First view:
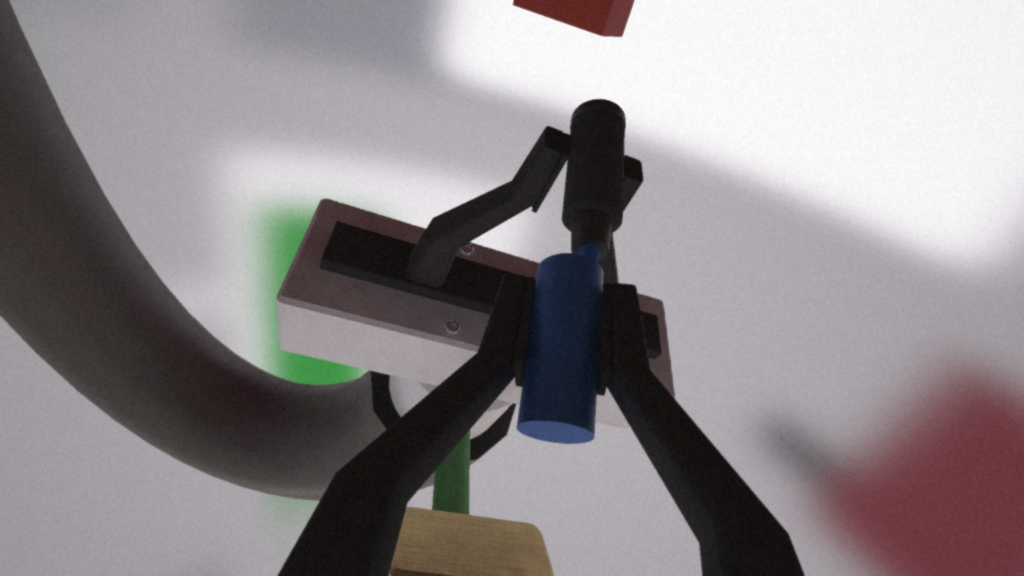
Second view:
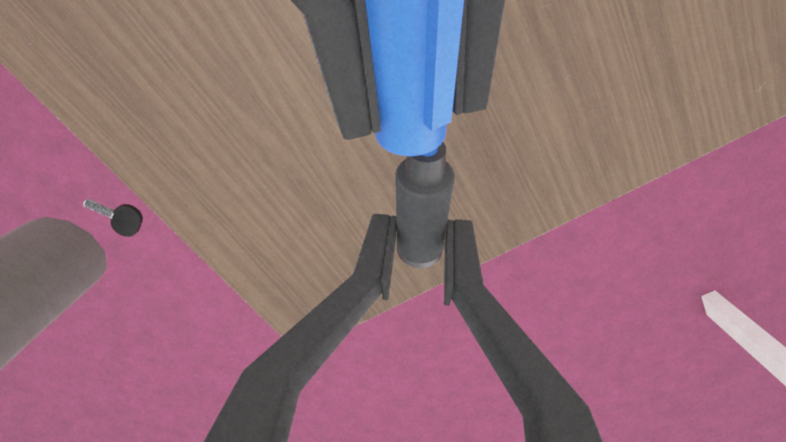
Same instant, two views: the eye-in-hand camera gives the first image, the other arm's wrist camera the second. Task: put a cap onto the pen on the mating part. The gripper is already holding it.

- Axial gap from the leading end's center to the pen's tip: 0.4 mm
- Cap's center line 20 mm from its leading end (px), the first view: (562, 352)
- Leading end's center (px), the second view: (410, 132)
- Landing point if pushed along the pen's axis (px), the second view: (410, 134)
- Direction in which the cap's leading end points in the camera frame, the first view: [0.14, -0.85, 0.51]
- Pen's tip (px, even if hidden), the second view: (428, 129)
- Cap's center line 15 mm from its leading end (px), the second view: (410, 66)

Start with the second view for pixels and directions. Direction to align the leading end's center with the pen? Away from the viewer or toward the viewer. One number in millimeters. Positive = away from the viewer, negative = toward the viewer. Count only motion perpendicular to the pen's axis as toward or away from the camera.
1.7

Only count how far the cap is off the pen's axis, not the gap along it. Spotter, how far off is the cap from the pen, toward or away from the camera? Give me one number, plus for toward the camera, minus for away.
+1.7 mm

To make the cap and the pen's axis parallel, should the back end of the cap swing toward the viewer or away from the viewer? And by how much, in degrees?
1° toward
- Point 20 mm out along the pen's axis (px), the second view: (434, 37)
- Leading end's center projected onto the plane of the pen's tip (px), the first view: (570, 269)
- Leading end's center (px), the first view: (570, 271)
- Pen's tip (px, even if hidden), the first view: (588, 270)

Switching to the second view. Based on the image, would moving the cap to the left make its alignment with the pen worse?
Yes
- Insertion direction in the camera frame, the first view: [0.13, -0.87, 0.48]

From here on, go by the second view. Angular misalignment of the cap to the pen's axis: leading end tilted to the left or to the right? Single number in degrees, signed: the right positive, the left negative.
1

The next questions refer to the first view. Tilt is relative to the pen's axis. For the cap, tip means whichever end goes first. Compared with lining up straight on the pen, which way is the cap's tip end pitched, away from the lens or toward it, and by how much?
Away from the lens, 2°

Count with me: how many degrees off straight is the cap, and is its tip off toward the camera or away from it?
2 degrees, away from the camera.
